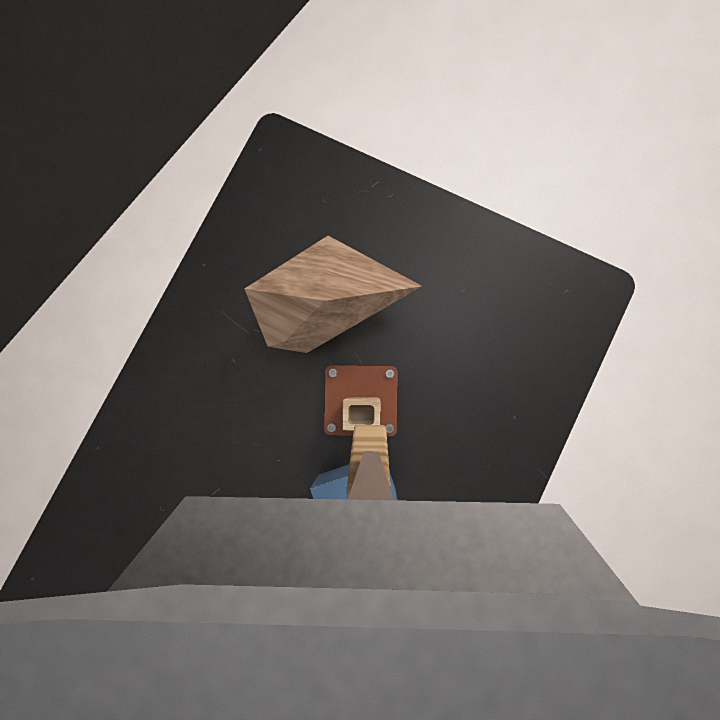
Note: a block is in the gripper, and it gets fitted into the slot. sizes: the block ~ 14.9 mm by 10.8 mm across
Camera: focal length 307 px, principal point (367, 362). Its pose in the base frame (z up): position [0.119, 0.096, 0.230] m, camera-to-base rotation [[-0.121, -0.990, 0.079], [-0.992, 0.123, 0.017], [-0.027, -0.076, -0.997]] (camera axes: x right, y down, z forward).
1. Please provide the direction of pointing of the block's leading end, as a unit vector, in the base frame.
[0.36, -0.04, -0.93]
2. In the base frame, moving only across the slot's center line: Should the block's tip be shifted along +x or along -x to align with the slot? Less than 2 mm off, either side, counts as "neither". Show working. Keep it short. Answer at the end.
Move right ≈ -6.2 mm, along [-0.12, -0.99, 0.00]
Move toward the bottom of the picture ≈ -5.1 mm, along [-0.99, 0.12, 0.00]
x: -6.2 × -0.12 + -5.1 × -0.99 = 5.8 mm
=> +x
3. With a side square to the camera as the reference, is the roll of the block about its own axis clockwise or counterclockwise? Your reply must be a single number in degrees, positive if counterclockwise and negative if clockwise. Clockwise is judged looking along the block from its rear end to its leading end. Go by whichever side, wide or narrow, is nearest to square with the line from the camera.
1
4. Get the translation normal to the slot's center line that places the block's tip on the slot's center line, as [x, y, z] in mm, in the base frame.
[5.8, 5.6, 0.0]
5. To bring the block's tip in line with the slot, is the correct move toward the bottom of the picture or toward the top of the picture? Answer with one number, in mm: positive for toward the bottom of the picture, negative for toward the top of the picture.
-5.1
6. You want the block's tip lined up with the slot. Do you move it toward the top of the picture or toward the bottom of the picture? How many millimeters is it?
Up, 5.1 mm
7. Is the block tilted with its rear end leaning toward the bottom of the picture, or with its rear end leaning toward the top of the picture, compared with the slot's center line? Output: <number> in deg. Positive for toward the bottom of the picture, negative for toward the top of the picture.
21
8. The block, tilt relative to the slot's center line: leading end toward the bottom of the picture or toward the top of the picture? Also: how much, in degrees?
Up, 21°
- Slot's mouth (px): (361, 414)
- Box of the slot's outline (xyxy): [348, 404, 374, 424]
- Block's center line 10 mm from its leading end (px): (369, 447)
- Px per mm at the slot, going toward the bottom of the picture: 1.6
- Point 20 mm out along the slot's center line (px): (359, 418)
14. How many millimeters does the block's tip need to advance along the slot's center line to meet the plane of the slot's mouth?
Can't tell exactly when looking along the axis: about 40 to 60 mm. A side view would settle it.
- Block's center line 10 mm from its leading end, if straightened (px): (369, 438)
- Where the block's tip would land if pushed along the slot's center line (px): (371, 423)
